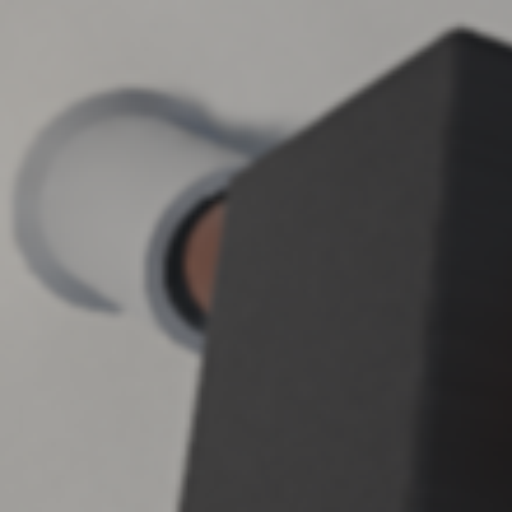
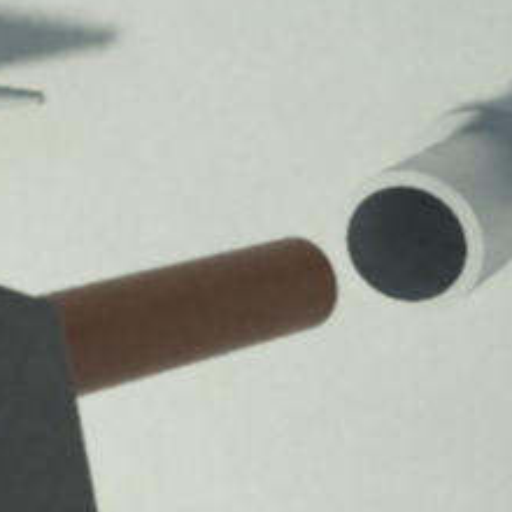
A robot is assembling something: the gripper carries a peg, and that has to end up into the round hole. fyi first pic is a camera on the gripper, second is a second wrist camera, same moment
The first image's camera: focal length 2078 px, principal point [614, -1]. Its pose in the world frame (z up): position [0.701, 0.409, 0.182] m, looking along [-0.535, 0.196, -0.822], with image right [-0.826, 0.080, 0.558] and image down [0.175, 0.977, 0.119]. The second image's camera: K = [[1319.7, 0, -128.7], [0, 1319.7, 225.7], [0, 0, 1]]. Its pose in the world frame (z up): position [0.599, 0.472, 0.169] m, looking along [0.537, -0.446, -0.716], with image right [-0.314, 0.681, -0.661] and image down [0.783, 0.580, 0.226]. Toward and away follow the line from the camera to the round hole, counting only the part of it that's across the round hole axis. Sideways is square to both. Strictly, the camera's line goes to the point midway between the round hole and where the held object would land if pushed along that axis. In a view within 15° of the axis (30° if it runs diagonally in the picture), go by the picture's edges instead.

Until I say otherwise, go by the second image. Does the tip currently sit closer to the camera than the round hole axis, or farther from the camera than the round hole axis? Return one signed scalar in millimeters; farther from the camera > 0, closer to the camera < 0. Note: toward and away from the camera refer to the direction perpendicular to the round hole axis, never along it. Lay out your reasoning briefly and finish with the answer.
The second image: tip at [306, 280], round hole at [405, 244]
The first image: tip at [245, 261], round hole at [237, 262]
Let g be the gap along the axis, d the offset away from the second image's camera, and s the offset downward in the second image
s ≈ -1.8 mm
In the second image it looks 8.4 mm out along the axis: 0.42 g + 0.91 d + 0.01 s = 8.4
In the first image it looks 0.4 mm out along the axis: 0.46 g - 0.84 d + 0.27 s = 0.4
Solving: g = 10.2 mm, d = 4.5 mm
Answer: 4.5

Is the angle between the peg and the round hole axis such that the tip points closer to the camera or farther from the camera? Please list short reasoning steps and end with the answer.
Tip at [306, 280]
20 mm back along its center line: [143, 323]
If it were straight, that would be at [195, 347]
The difference has a component of 35.0 px farther from the camera
At about 10.67 px/mm, that's 35.0 / 10.67 = 3.3 mm
Its back end leans asin(3.3 / 20) = 9° that way, so its tip points closer to the camera
Answer: closer

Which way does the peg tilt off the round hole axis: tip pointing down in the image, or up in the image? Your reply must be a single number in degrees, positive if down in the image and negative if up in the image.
11

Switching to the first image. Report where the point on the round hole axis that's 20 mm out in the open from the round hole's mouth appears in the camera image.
[372, 335]

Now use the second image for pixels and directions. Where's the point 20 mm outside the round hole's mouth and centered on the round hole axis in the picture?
[311, 303]

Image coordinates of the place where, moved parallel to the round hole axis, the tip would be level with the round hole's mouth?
[353, 252]

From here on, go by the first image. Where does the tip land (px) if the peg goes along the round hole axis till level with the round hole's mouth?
[183, 227]
